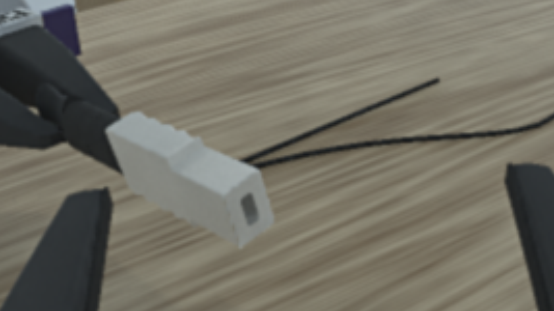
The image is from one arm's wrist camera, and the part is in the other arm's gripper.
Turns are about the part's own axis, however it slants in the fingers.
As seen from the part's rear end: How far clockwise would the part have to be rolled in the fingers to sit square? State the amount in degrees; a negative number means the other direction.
-12
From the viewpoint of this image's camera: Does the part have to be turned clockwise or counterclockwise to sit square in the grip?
Clockwise
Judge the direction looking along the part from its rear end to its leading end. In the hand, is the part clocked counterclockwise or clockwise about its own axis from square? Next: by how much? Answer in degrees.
12° clockwise
